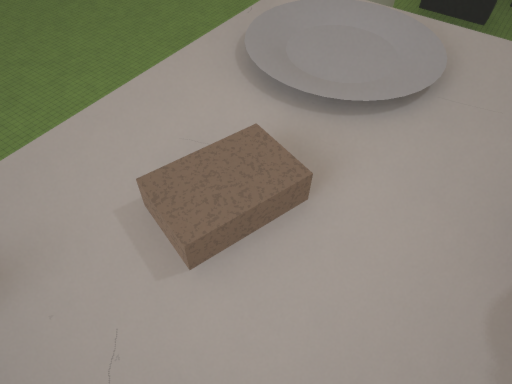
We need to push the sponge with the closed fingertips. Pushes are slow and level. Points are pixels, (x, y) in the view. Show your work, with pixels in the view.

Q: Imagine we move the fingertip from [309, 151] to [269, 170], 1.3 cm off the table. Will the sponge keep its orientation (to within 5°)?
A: Center of mass: [226, 189]
Looking along the push, its line passes 0.1 cm right of the center of mass.
That leaves almost no lever to turn it.
Answer: Yes.
